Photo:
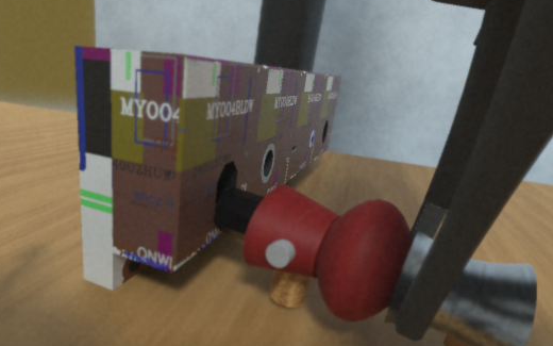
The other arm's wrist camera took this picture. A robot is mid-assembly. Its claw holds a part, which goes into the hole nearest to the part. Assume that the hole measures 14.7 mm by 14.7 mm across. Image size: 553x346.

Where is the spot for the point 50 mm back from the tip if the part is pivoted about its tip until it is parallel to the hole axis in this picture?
(408, 254)

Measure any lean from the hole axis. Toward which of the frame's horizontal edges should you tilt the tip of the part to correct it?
Toward the bottom edge

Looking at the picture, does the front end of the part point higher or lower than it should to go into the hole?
higher

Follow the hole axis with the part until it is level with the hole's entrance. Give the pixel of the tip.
(222, 207)

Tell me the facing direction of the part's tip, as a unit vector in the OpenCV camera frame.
[-0.81, -0.30, 0.50]

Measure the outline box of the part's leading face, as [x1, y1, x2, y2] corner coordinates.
[213, 188, 237, 228]

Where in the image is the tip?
(225, 208)

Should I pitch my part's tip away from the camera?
No.

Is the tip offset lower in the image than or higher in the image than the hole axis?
lower

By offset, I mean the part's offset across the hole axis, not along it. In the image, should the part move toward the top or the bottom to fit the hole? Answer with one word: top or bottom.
top

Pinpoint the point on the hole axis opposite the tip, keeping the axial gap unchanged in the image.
(230, 187)

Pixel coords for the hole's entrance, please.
(227, 186)

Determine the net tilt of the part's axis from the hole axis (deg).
9 degrees
